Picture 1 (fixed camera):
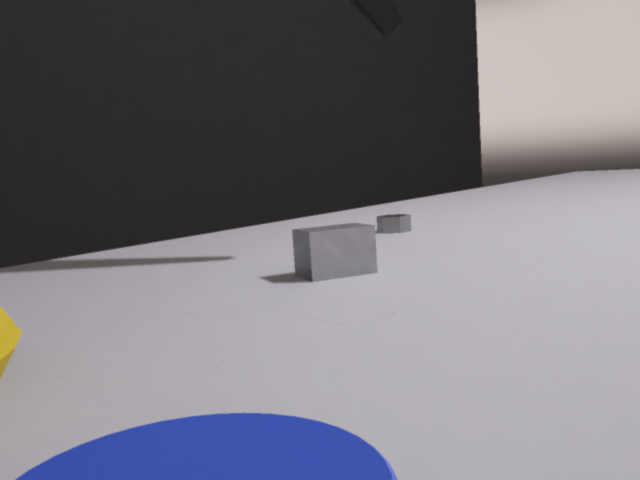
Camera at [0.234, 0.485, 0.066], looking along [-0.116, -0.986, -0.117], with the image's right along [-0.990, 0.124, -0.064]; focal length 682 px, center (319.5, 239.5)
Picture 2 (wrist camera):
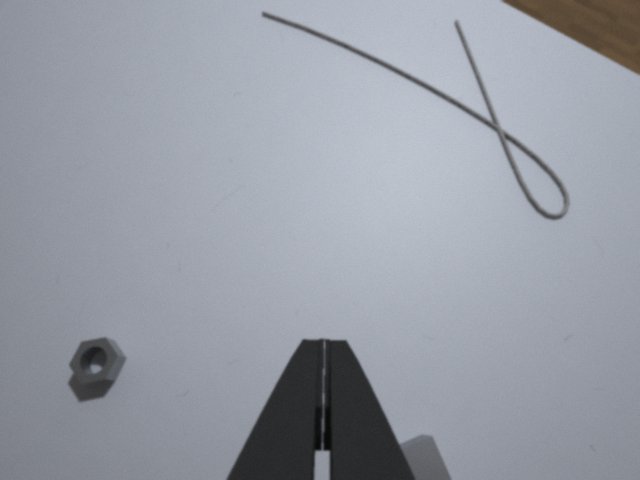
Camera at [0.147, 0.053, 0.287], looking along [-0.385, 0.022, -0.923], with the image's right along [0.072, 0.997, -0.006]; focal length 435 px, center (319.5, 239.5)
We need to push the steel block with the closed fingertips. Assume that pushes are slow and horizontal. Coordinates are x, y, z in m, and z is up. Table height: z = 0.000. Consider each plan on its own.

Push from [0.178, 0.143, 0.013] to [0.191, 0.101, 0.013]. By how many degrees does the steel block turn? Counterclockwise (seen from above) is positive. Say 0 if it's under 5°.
-63

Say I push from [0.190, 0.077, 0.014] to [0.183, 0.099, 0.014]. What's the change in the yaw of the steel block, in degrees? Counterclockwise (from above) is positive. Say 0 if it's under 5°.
0
